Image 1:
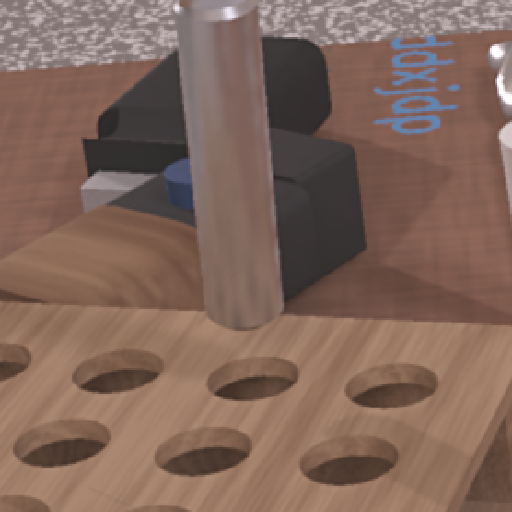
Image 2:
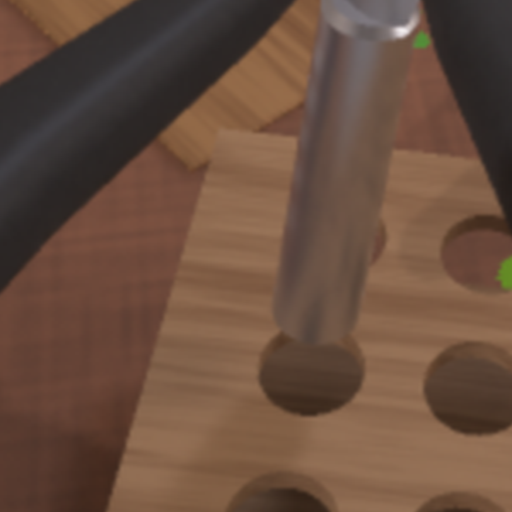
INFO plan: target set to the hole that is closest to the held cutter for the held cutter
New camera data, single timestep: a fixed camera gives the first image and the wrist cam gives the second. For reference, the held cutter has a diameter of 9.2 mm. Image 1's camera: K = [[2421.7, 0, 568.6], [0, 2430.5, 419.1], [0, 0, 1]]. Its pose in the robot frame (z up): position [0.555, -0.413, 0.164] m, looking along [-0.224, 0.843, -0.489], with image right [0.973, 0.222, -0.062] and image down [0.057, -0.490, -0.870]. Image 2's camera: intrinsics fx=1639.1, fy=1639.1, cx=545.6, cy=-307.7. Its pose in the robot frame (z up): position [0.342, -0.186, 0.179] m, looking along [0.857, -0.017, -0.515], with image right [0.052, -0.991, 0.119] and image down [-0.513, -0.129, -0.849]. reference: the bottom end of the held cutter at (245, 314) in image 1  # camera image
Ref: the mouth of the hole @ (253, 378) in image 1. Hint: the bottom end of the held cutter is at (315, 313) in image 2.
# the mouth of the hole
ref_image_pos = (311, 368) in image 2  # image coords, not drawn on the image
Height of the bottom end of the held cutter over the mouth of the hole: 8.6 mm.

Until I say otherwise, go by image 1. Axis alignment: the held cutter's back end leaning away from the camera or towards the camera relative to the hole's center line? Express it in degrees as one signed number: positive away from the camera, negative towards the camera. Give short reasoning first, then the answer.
Bottom at (245, 314)
30 mm back along its center line: (223, 85)
If it were straight, that would be at (211, 76)
The difference has a component of 8.7 px towards the camera
At about 3.18 px/mm, that's 8.7 / 3.18 = 2.7 mm
Its back end leans asin(2.7 / 30) = 5° that way, so its bottom points away from the camera
Answer: -5
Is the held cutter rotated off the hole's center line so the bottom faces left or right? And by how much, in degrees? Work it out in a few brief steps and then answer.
Bottom at (245, 314)
30 mm back along its center line: (223, 85)
If it were straight, that would be at (211, 76)
The difference has a component of 10.6 px right
At about 8.97 px/mm, that's 10.6 / 8.97 = 1.2 mm
Its back end leans asin(1.2 / 30) = 2° that way, so its bottom points left
Answer: left, 2°
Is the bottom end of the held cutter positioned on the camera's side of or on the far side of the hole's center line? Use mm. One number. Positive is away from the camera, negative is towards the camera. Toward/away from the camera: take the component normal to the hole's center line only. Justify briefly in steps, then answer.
Image 1: bottom at (245, 314), hole at (253, 378)
Image 2: bottom at (315, 313), hole at (311, 368)
Let g be the gap along the axis, d the offset away from image 1's camera, and s the offset to the right in image 1
s ≈ 0.1 mm
In image 1 it looks 7.6 mm out along the axis: 0.89 g + 0.46 d = 7.6
In image 2 it looks -0.1 mm across the axis (right is positive): -0.96 d - 0.29 s = -0.1
Solving: g = 8.5 mm, d = 0.1 mm
Answer: 0.1
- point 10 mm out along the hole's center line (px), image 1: (242, 304)
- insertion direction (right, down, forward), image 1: [0.06, 0.87, 0.49]
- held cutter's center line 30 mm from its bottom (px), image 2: (355, 90)
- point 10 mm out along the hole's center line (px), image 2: (316, 305)
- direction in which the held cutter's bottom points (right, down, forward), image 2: [-0.19, 0.87, 0.45]
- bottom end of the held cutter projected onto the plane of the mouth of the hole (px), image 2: (311, 367)
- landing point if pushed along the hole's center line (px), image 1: (254, 378)
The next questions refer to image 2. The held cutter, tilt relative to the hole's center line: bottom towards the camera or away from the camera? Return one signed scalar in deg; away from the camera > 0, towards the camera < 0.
-4
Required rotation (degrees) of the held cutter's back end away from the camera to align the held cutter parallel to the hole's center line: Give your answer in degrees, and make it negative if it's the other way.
-4
